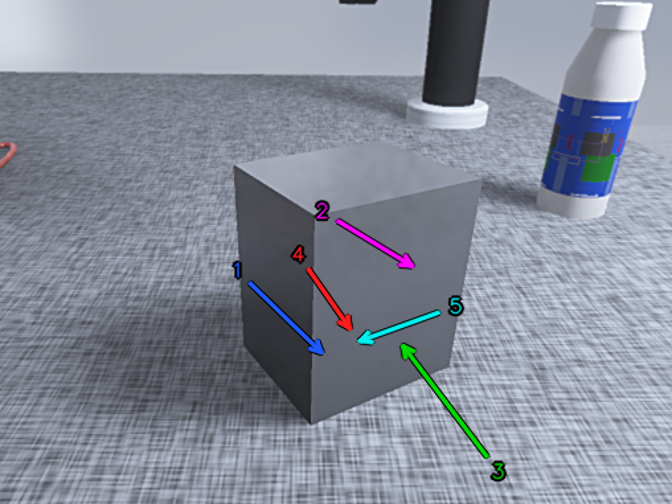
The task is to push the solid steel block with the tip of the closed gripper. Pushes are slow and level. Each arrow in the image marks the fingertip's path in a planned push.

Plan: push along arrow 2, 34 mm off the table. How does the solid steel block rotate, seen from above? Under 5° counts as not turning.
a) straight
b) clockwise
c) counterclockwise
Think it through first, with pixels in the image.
The push goes from (338, 221) to (411, 265).
In the image, it goes mostly right.
The center of mass is at (348, 272). Projected to the push's height, it's at (348, 286).
The push's line passes above the center of mass.
Pushing right, above the center of mass, turns it clockwise.
Answer: b
